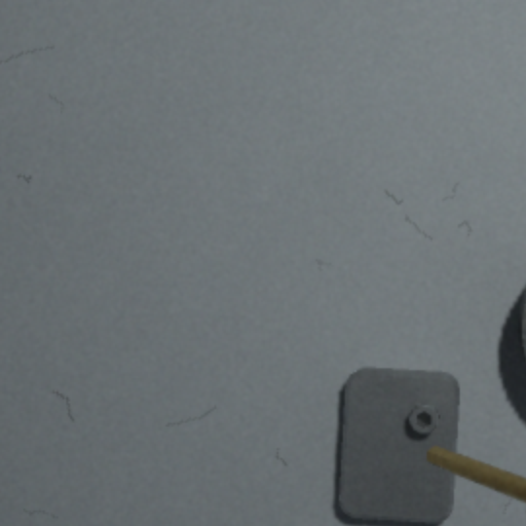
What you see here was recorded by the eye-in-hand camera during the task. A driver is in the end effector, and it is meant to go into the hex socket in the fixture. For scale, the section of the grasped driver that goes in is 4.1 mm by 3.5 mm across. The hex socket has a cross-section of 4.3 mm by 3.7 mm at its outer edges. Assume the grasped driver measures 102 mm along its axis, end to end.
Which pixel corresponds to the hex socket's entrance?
[423, 419]
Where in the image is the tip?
[434, 455]
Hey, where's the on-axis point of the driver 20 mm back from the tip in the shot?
[483, 474]
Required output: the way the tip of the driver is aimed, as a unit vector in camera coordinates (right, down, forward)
[-0.48, -0.03, 0.88]
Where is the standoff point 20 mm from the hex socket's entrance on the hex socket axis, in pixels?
[420, 433]
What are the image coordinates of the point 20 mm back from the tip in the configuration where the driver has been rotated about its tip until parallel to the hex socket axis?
[431, 475]
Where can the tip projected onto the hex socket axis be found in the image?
[416, 452]
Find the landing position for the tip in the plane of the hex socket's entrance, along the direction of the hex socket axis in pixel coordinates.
[438, 421]
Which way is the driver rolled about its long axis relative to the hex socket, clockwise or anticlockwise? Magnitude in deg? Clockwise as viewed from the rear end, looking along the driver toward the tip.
Unclear from this view: probably between 12 degrees clockwise and 17 degrees anticlockwise. I'd look again from closer, or from another side.
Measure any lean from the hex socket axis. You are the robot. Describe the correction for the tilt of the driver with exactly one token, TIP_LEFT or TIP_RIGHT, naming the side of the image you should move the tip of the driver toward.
TIP_RIGHT
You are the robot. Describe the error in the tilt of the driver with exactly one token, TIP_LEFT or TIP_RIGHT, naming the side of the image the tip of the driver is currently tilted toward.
TIP_LEFT
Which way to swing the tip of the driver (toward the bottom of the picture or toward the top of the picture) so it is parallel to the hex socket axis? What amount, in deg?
1 degree down
